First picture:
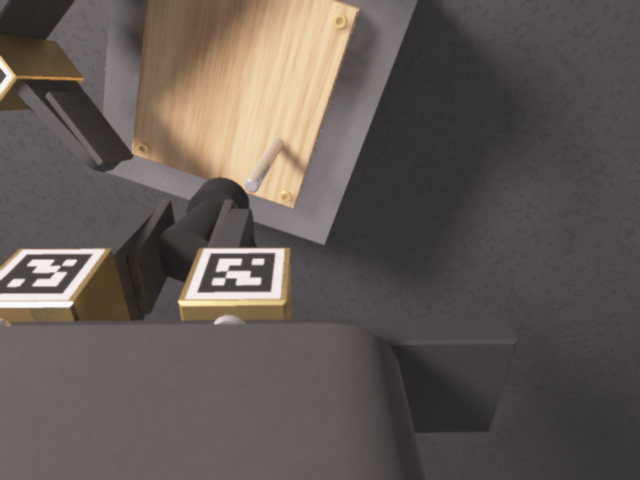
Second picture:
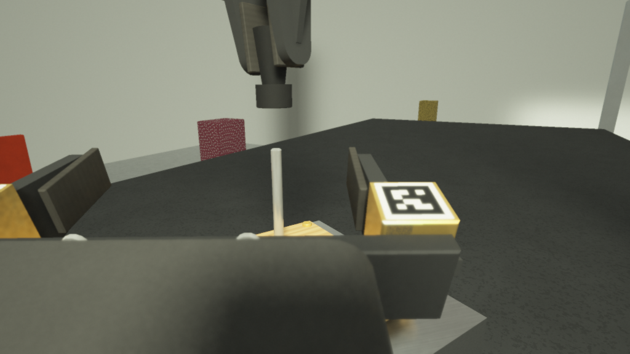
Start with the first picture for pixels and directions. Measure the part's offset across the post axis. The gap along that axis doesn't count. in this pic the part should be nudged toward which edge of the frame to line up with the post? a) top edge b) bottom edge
b

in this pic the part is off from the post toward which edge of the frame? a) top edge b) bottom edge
a

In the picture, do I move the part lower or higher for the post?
Move it lower in the picture.

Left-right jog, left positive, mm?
-3.3 mm

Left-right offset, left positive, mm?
3.3 mm

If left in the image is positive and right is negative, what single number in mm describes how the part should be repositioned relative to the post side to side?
-3.3 mm
